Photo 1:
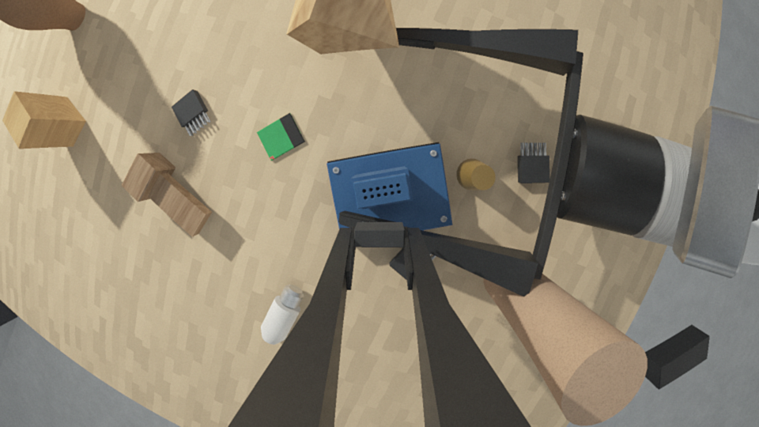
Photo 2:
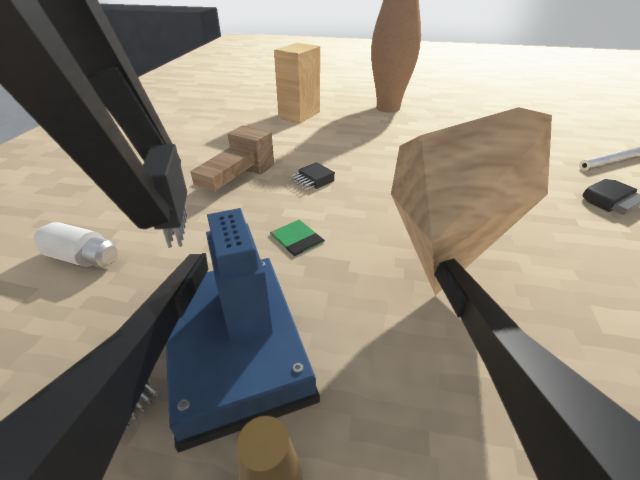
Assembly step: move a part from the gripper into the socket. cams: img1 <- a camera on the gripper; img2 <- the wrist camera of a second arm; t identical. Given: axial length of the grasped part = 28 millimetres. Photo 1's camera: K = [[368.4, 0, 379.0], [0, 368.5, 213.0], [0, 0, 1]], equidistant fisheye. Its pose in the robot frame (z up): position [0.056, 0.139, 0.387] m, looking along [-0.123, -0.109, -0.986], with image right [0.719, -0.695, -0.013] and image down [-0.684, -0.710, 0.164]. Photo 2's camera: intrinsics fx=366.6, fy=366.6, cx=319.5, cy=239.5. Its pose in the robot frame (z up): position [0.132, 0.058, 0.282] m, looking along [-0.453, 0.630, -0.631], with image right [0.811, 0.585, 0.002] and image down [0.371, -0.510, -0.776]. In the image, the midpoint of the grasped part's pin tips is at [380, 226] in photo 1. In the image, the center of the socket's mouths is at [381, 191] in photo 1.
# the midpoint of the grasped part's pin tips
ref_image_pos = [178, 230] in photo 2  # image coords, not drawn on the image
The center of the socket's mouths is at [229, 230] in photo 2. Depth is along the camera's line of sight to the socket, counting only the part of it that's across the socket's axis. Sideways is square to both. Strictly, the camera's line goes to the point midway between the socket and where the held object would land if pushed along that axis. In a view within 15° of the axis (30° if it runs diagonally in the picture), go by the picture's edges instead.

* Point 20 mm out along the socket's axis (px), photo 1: [381, 196]
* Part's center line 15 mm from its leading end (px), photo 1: [379, 232]
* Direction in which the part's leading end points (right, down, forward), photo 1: [0.01, -0.15, 0.99]
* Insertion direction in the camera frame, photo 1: [0.01, -0.16, 0.99]
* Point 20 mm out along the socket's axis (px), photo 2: [220, 182]
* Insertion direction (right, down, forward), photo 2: [0.00, 0.78, 0.63]
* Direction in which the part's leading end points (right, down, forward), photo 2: [-0.01, 0.78, 0.63]
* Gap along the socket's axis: 1.5 mm
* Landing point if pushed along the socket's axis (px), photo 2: [179, 234]
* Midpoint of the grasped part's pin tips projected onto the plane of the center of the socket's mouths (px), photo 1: [380, 226]
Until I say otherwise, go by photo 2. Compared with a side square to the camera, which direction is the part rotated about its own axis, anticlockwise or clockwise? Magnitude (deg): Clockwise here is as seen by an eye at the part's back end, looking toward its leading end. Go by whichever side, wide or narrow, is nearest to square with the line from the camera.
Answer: 15.3 degrees clockwise
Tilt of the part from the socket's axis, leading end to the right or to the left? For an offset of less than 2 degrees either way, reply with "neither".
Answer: neither
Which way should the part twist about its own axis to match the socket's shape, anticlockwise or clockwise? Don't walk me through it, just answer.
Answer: Anticlockwise
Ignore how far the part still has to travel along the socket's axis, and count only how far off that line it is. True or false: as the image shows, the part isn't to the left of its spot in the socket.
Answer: False
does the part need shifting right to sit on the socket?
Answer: yes
